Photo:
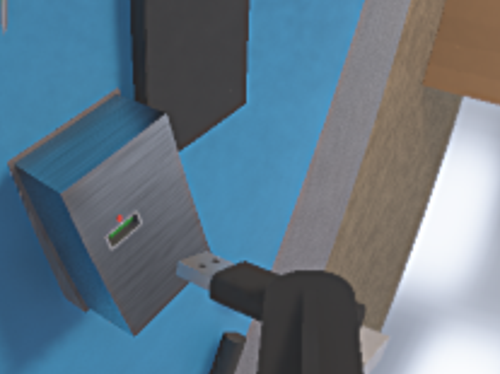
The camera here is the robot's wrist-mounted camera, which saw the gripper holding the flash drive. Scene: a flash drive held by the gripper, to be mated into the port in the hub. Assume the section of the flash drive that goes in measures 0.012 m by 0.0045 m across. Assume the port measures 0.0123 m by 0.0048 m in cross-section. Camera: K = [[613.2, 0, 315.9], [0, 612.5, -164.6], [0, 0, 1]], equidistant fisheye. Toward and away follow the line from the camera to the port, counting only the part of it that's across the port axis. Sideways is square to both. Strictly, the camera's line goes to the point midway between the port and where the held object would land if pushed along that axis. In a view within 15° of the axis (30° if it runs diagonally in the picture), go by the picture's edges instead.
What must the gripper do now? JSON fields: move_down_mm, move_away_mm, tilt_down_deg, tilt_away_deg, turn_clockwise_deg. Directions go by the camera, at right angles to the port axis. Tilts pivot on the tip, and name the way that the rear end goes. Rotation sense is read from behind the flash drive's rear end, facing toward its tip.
{"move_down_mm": 0.4, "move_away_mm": -0.3, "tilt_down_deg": 0, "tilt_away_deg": 0, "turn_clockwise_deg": -30}
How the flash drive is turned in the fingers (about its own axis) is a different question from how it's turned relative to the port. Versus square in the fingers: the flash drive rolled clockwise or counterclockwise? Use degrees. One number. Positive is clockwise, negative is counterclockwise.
17
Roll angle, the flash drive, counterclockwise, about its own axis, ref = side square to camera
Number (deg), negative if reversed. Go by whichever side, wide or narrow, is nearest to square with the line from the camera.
31
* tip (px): [191, 262]
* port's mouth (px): [124, 230]
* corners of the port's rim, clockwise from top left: [107, 236], [135, 212], [140, 223], [112, 247]
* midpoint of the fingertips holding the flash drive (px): [309, 299]
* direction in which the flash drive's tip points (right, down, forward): [-0.86, 0.01, 0.50]
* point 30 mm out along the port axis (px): [204, 270]
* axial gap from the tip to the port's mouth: 25 mm
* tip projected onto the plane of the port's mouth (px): [125, 229]
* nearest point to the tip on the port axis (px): [190, 263]
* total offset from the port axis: 0 mm
